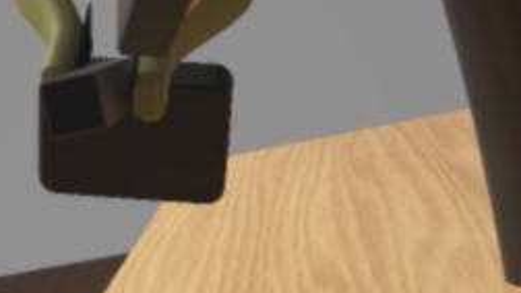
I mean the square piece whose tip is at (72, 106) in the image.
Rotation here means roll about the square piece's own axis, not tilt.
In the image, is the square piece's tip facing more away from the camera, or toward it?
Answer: Toward
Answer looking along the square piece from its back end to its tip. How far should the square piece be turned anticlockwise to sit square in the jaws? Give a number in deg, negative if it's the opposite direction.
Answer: +16.0
